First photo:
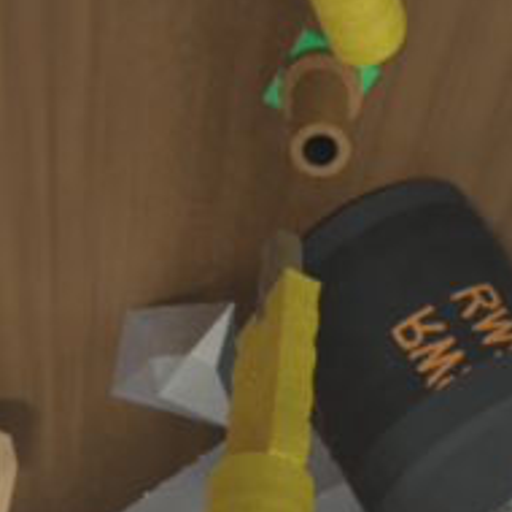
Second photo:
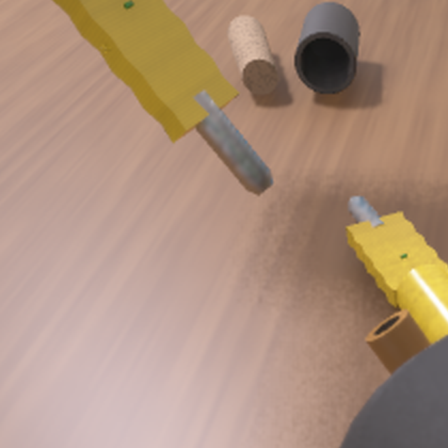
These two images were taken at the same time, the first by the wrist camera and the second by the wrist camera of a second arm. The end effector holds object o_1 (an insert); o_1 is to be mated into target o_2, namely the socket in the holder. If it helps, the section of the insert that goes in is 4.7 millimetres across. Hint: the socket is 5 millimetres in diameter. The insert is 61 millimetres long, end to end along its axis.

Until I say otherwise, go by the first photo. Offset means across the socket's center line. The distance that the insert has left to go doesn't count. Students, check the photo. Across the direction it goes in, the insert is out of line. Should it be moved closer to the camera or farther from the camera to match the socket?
Farther
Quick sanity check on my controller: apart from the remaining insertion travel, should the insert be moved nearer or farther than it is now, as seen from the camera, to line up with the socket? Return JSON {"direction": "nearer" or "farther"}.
{"direction": "farther"}
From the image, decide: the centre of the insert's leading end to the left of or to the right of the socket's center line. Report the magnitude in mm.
4.5 mm left
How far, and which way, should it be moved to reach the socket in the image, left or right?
4.5 mm right
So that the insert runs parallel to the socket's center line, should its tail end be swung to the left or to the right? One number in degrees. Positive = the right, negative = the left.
2
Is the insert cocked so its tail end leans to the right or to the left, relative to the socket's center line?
Left
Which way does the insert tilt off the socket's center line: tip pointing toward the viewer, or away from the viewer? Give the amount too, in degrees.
2° toward
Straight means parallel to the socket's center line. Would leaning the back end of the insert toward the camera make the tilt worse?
No
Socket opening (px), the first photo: (320,150)
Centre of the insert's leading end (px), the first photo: (284,239)
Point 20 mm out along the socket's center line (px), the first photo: (320,241)
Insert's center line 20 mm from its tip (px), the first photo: (273,356)
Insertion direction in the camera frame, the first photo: [0.00, -0.77, 0.64]
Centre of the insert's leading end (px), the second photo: (266,189)
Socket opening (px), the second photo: (386,325)
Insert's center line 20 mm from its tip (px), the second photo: (172,75)
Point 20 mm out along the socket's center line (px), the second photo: (307,217)
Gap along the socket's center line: 26.4 mm
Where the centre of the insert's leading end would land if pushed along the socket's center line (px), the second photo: (368,328)
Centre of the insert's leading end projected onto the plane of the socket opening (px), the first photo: (287,116)
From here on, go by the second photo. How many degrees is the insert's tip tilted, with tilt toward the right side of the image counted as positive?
3°
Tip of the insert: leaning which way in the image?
Right
